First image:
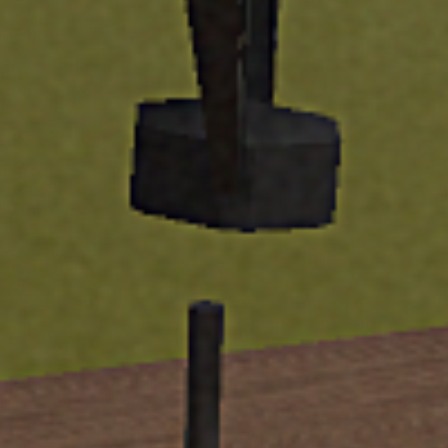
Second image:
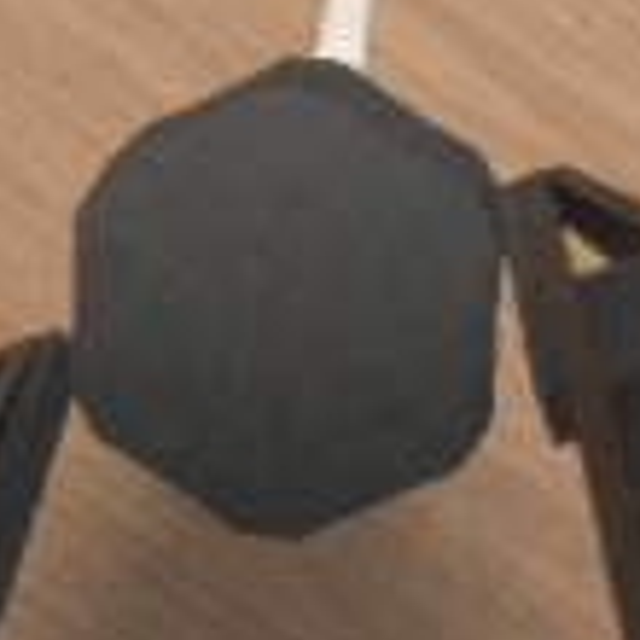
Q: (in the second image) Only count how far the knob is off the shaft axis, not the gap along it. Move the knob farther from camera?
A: Yes
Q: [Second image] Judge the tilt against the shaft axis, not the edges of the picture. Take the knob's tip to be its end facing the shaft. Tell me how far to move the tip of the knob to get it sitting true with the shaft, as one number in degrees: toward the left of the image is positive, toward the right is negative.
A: 4°
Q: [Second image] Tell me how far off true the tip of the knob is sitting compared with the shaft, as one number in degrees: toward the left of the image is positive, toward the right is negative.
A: -4°
